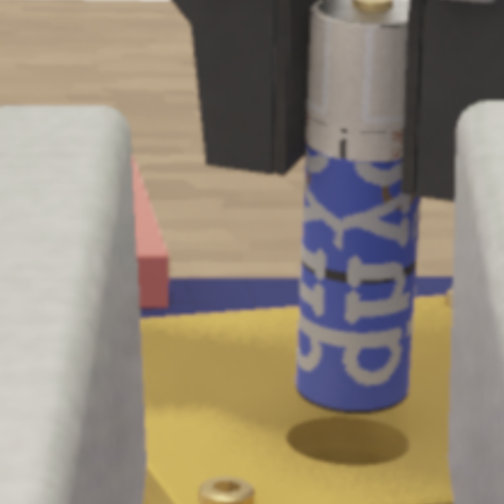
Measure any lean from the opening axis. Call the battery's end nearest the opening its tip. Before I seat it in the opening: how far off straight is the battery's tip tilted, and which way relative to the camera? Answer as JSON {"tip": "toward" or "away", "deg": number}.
{"tip": "away", "deg": 4.2}

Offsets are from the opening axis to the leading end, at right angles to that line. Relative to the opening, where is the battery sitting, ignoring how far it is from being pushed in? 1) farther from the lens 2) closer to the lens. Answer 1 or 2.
1
